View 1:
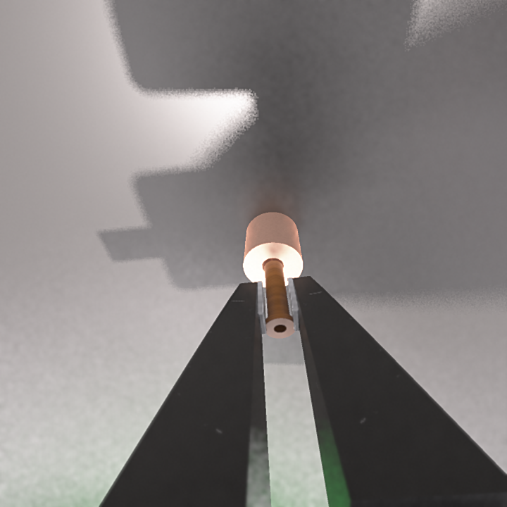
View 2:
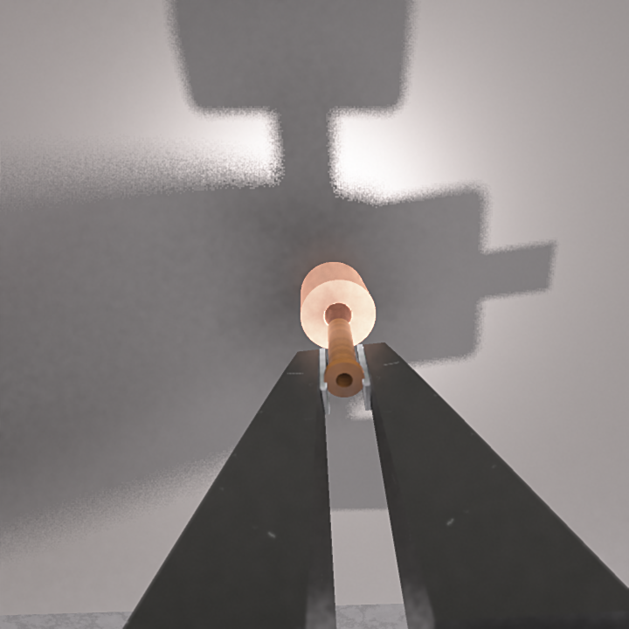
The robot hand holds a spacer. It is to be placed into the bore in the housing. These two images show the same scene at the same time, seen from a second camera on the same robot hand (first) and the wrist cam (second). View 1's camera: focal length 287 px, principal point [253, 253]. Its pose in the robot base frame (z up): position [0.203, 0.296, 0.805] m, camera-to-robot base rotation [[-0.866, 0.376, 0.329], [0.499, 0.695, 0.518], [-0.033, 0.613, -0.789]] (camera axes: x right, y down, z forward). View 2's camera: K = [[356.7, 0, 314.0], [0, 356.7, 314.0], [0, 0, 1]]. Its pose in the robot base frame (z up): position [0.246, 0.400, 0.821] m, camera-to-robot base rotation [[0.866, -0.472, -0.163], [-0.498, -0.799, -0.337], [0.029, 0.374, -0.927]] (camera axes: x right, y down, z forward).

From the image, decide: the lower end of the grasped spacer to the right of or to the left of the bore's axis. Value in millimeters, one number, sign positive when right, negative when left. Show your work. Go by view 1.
Tip at [273, 267], bore at [272, 266]
Gap along the axis ≈ 3.6 mm
Pushed straight in, it lands at [273, 261]
Its miss has a component of 0.5 px right
Scale that way ≈ 2.65 px/mm
Offset = 0.5 / 2.65 = 0.2 mm
Answer: 0.2
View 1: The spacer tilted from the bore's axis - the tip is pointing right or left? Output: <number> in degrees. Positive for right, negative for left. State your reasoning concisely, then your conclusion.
Tip at [273, 267]
20 mm back along its center line: [278, 309]
If it were straight, that would be at [274, 309]
The difference has a component of 3.1 px right
At about 3.23 px/mm, that's 3.1 / 3.23 = 1.0 mm
Its rear end leans asin(1.0 / 20) = 3° that way, so its tip points left
Answer: -3
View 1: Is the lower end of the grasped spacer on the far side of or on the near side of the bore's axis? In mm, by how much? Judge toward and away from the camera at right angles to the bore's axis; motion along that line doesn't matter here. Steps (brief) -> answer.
View 1: tip at [273, 267], bore at [272, 266]
View 2: tip at [338, 328], bore at [338, 316]
Let g be the gap along the axis, d the offset away from view 1's camera, and s the offset to the right in view 1
s ≈ 0.2 mm
In view 1 it looks 0.3 mm out along the axis: 0.65 g + 0.76 d = 0.3
In view 2 it looks 3.7 mm out along the axis: 0.39 g - 0.91 d - 0.16 s = 3.7
Solving: g = 3.5 mm, d = -2.6 mm
Answer: 2.6 mm to the near side
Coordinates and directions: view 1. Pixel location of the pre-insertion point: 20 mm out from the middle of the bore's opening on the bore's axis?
[274, 306]
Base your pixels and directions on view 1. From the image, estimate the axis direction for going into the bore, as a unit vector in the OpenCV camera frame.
[0.03, -0.61, 0.79]
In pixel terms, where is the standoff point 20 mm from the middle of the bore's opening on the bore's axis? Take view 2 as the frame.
[345, 346]
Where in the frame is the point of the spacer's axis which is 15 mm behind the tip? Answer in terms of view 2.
[341, 353]
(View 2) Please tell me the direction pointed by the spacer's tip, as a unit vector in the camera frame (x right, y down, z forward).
[0.02, -0.38, 0.92]
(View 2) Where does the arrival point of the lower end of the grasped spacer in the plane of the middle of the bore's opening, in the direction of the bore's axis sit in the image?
[337, 324]
